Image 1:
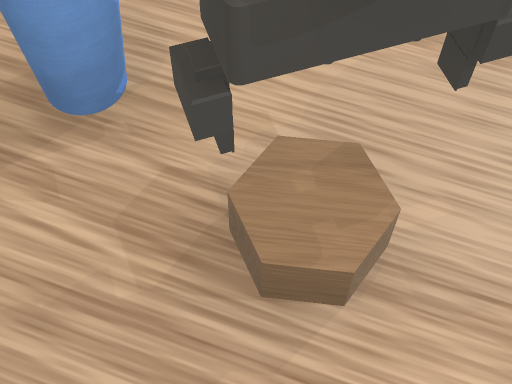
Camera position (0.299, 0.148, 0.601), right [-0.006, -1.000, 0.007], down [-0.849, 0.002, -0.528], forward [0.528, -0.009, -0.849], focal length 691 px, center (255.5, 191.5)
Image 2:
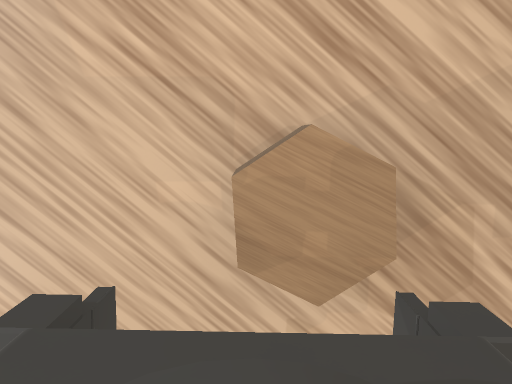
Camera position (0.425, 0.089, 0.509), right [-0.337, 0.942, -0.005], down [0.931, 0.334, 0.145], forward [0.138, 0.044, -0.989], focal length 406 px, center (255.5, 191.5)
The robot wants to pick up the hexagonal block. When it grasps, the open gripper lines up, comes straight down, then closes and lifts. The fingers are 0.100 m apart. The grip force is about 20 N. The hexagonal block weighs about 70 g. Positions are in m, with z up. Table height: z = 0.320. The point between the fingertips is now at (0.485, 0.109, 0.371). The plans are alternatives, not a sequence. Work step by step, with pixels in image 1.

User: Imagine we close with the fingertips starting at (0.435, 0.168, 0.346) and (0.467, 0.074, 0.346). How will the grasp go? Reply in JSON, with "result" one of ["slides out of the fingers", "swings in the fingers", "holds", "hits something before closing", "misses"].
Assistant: Open fingertips: (200, 237) and (417, 173)
Their height above the table: 0.026 m
Way in: clear.
The fingers overlap it by 0.008 m from their tips.
Width at the pads: 0.063 m
Once gripped, the pads press on it head-on.
Weight: about 70 g
Center of mass: (310, 219), 0.002 m horizontally from the middle of where it's gripped
The pads can hold that.
Answer: {"result": "holds"}

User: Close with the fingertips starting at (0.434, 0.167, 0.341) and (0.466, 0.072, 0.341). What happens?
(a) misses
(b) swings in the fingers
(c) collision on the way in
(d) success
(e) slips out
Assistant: Open fingertips: (204, 245) and (418, 181)
Their height above the table: 0.021 m
Way in: clear.
The fingers overlap it by 0.012 m from their tips.
Width at the pads: 0.064 m
Once gripped, the pads press on it head-on.
Weight: about 70 g
Center of mass: (310, 219), 0.001 m horizontally from the middle of where it's gripped
The pads can hold that.
Answer: d

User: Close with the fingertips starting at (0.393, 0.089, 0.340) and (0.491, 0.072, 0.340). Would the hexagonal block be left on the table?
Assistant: Open fingertips: (399, 338) and (412, 136)
Their height above the table: 0.020 m
Way in: clear.
The fingers overlap it by 0.014 m from their tips.
They meet a corner or a slope.
That's too steep for friction to hold.
Answer: Yes

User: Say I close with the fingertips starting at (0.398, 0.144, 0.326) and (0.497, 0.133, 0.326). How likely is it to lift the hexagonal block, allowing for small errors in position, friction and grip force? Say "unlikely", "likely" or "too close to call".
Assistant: Open fingertips: (260, 339) and (280, 143)
Their height above the table: 0.006 m
Way in: clear.
The fingers overlap it by 0.027 m from their tips.
Width at the pads: 0.062 m
Once gripped, the pads press on it head-on.
Weight: about 70 g
Center of mass: (310, 219), 0.018 m horizontally from the middle of where it's gripped
The pads can hold that.
Answer: likely

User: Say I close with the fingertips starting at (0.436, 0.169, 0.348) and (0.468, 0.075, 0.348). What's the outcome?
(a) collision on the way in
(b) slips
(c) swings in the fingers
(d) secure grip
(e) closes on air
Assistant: Open fingertips: (198, 232) and (416, 168)
Their height above the table: 0.028 m
Way in: clear.
The fingers overlap it by 0.006 m from their tips.
Width at the pads: 0.063 m
Once gripped, the pads press on it head-on.
Weight: about 70 g
Center of mass: (310, 219), 0.004 m horizontally from the middle of where it's gripped
The pads can hold that.
Answer: d

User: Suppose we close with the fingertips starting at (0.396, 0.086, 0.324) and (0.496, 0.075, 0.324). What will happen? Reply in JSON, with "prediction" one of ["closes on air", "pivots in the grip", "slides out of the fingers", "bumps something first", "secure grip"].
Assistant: Open fingertips: (399, 344) and (397, 149)
Their height above the table: 0.004 m
Way in: clear.
The fingers overlap it by 0.030 m from their tips.
They meet a corner or a slope.
That's too steep for friction to hold.
Answer: {"prediction": "slides out of the fingers"}

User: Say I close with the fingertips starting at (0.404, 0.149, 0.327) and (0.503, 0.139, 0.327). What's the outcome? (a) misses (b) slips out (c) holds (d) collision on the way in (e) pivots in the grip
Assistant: Open fingertips: (246, 325) and (268, 132)
Their height above the table: 0.007 m
Way in: clear.
The fingers overlap it by 0.026 m from their tips.
Width at the pads: 0.062 m
Once gripped, the pads press on it head-on.
Weight: about 70 g
Center of mass: (310, 219), 0.023 m horizontally from the middle of where it's gripped
The pads can hold that.
Answer: c

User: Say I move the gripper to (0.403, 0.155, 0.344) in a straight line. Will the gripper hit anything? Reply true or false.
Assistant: Path of the gripper's tip: (340, 105) to (231, 311)
Height above the table: 0.051 m to 0.024 m
After 0.063 m, a finger hits the hexagonal block at (394, 216).
Answer: true
